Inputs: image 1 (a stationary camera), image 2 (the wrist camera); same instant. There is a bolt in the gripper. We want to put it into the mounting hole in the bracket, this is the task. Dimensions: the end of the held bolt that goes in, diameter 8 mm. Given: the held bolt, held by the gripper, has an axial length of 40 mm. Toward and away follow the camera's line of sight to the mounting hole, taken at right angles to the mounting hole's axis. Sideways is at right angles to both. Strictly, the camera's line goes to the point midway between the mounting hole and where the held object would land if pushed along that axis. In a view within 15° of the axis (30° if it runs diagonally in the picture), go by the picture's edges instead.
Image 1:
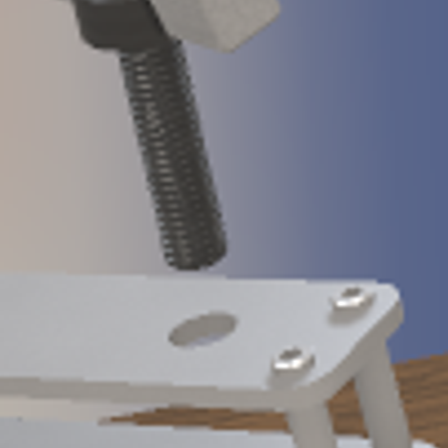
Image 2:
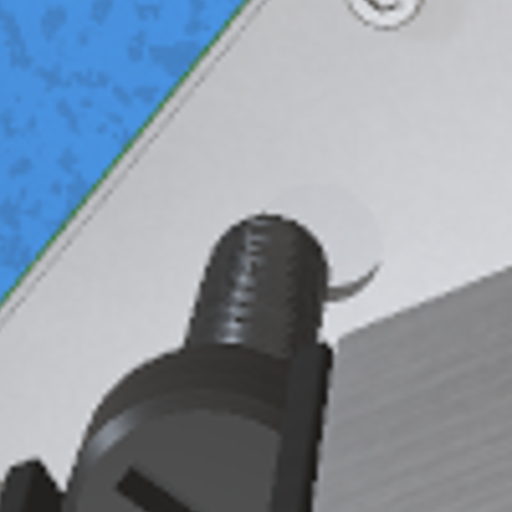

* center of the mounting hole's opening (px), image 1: [203, 330]
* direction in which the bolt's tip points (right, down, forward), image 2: [-0.02, -0.26, 0.97]
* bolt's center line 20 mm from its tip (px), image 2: [240, 387]
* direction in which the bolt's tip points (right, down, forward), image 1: [0.19, 0.84, 0.50]
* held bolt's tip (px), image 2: [269, 269]
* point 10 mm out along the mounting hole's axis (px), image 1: [182, 258]
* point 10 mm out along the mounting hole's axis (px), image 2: [291, 301]
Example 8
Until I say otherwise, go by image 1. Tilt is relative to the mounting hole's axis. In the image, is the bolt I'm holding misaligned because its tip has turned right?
No
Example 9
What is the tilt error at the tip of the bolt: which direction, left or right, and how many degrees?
Left, 3°
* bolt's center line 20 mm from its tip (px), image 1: [164, 112]
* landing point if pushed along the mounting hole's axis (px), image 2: [295, 217]
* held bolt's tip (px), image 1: [197, 254]
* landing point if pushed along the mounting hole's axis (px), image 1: [215, 320]
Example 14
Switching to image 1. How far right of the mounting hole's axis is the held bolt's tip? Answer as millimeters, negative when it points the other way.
2
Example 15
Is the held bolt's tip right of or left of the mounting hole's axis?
right
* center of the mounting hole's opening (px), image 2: [319, 243]
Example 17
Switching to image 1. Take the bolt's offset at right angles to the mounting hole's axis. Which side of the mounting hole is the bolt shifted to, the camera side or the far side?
The far side, 2 mm.
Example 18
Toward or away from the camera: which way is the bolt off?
Away from the camera
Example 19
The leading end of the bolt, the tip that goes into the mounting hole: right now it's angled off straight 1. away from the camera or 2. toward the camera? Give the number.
1
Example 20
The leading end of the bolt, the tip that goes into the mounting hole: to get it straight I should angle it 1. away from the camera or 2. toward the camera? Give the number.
2
